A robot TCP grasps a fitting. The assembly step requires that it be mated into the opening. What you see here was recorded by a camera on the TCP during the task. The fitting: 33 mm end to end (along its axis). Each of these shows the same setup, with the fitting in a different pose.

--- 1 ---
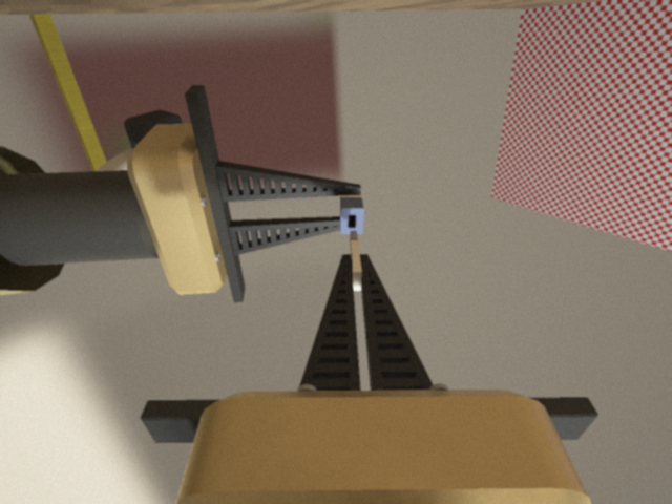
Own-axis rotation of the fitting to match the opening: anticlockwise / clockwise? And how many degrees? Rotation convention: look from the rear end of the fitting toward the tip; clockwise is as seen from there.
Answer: 0 degrees
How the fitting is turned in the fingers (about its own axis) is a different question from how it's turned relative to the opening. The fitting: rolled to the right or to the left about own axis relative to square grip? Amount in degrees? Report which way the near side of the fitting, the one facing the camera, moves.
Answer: 0 degrees
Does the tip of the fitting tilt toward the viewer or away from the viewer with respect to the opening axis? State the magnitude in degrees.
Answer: 0 degrees
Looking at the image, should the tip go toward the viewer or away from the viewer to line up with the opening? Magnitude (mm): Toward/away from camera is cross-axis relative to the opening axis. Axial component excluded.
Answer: 0 mm
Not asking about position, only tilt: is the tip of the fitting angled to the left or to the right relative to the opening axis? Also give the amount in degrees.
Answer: 0 degrees
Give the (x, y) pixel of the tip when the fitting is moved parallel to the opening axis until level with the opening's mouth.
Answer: x=352, y=221
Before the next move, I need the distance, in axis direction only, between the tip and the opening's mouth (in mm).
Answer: 14 mm

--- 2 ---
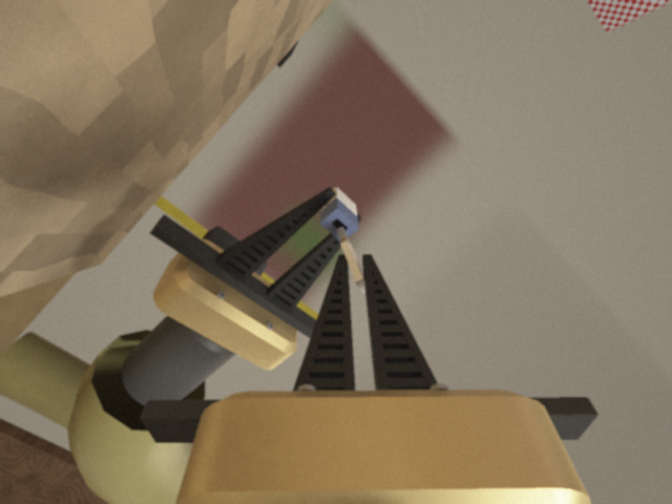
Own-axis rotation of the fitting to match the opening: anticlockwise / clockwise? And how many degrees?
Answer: Anticlockwise, 18 degrees
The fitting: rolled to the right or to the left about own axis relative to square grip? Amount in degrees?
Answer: Left, 24 degrees
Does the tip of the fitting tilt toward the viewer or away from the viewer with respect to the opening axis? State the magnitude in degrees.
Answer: Toward, 15 degrees
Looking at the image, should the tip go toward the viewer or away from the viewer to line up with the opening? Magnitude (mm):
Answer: Toward, 1 mm
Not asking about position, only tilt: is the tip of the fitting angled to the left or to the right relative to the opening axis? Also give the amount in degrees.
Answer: Left, 13 degrees
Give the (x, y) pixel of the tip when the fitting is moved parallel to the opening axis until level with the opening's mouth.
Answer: x=341, y=227
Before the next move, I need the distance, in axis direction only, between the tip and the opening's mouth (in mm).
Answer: 4 mm
